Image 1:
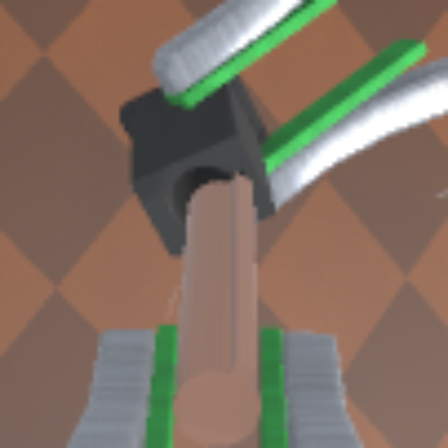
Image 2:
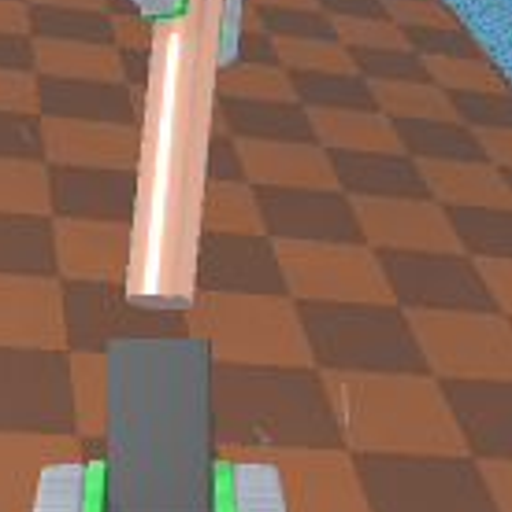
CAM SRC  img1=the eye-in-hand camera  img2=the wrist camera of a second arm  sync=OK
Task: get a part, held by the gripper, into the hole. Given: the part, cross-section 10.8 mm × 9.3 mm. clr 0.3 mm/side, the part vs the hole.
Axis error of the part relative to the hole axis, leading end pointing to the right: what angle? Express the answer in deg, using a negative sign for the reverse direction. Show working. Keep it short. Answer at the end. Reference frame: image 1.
Leading end at (221, 211)
50 mm back along its center line: (217, 384)
If it were straight, that would be at (253, 413)
The difference has a component of 30.8 px to the left
At about 9.12 px/mm, that's 30.8 / 9.12 = 3.4 mm
Its rear end leans asin(3.4 / 50) = 4° that way, so its leading end points to the right
Answer: 4

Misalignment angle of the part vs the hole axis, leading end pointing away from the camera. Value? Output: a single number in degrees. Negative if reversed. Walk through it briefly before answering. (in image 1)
If it were straight, the part would be seen about 27° from end-on
It's seen about 22° from end-on
Its rear end leans 27 - 22 = 5° nearer to the camera, so its leading end points further from the camera
Answer: 5

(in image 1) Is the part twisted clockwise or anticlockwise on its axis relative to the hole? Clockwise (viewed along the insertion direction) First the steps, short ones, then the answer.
Across its leading end, its midline runs from (192, 196) to (249, 227)
Matched to the hole, that would run from (206, 184) to (234, 239)
So it's rolled about 33° anticlockwise
Answer: Anticlockwise

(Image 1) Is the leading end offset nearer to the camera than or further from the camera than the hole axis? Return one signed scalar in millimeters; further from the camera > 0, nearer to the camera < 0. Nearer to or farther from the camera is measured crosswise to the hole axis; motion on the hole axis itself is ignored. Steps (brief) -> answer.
Image 1: leading end at (221, 211), hole at (204, 198)
Image 2: leading end at (158, 302), hole at (159, 347)
Let g be the gap along the axis, d the offset away from image 1's camera, and s the offset to the right in image 1
s ≈ 2.0 mm
In image 1 it looks 2.2 mm out along the axis: 0.44 g + 0.9 d - 0.01 s = 2.2
In image 2 it looks 6.3 mm out along the axis: 0.99 g - 0.04 d + 0.13 s = 6.3
Solving: g = 6.1 mm, d = -0.5 mm
Answer: -0.5
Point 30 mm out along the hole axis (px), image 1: (218, 302)
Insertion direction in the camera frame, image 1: [-0.07, -0.48, 0.87]
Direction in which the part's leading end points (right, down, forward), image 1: [0.01, -0.42, 0.91]
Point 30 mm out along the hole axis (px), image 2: (159, 139)
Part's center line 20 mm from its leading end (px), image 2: (173, 164)
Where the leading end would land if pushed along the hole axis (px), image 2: (158, 345)
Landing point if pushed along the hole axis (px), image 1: (218, 193)

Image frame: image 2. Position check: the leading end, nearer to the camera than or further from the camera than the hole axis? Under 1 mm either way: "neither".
Nearer

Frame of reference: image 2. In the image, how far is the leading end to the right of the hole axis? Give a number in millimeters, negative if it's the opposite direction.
-0.1
